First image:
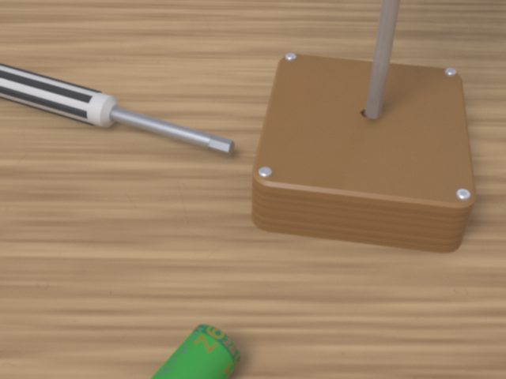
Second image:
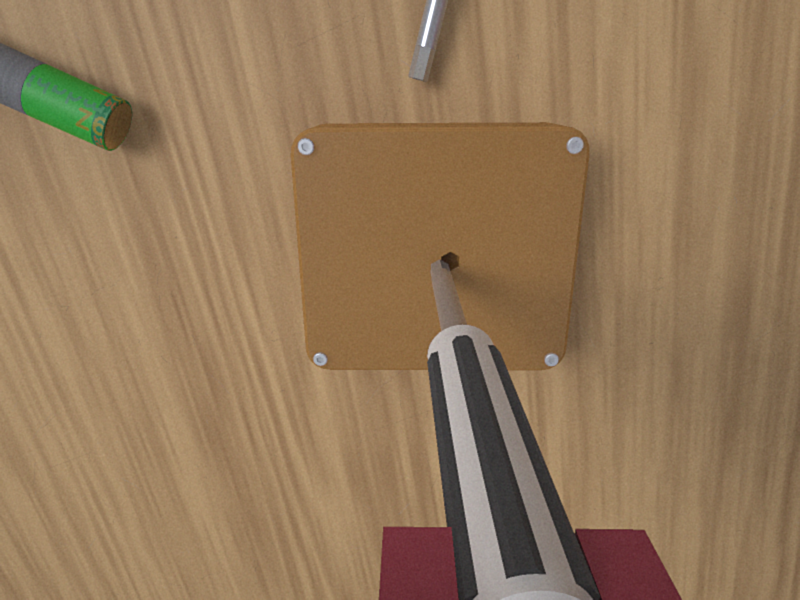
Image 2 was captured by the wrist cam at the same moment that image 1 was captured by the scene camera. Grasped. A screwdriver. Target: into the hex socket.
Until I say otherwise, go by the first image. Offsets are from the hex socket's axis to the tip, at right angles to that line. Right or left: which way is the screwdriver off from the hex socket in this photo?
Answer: It's off to the right.
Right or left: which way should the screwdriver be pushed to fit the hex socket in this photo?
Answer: It should be pushed to the left.
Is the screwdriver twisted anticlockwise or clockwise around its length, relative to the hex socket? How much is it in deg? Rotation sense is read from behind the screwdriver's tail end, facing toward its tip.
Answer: 0 degrees
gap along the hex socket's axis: 2 mm
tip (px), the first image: (372, 115)
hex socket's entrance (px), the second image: (450, 261)
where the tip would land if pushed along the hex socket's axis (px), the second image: (439, 267)
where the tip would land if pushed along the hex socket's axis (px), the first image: (372, 118)
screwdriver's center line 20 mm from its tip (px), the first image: (379, 74)
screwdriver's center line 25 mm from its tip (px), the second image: (445, 294)
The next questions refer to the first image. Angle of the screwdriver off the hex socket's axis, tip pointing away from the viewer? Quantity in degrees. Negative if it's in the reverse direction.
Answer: -1
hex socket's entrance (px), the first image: (368, 113)
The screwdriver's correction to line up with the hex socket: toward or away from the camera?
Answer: Away
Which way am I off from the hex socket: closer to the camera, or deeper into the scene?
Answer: Closer to the camera.
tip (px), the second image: (439, 268)
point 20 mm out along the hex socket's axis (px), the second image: (455, 281)
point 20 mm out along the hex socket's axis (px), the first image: (374, 73)
